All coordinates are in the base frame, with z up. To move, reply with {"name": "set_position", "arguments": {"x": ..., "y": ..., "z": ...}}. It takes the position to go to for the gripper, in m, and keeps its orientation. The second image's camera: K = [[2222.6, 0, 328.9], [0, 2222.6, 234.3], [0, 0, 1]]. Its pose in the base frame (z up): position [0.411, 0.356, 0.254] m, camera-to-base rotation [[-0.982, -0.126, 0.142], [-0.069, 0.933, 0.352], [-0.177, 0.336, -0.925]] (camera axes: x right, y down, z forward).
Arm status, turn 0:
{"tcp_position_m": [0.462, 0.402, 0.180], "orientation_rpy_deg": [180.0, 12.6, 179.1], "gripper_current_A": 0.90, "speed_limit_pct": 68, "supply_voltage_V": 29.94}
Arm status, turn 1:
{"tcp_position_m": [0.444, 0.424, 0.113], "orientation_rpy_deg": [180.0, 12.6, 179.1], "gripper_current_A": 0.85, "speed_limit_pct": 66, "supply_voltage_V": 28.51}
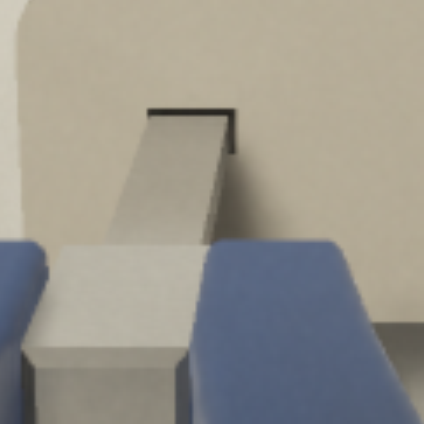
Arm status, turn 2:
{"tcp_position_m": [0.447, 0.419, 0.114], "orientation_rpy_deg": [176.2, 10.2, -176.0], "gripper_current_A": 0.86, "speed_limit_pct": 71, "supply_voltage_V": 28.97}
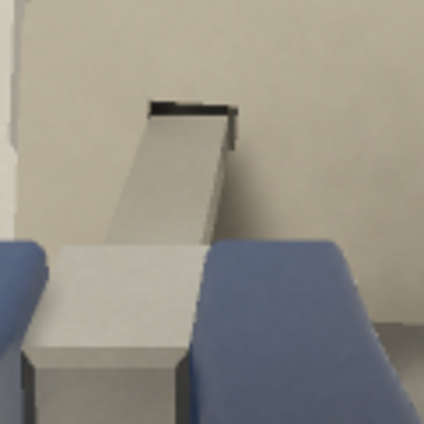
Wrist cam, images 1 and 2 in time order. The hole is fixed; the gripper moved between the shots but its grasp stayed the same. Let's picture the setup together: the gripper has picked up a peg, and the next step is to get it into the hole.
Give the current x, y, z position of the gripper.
[0.447, 0.419, 0.114]
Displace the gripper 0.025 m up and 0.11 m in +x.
{"name": "set_position", "arguments": {"x": 0.557, "y": 0.419, "z": 0.139}}
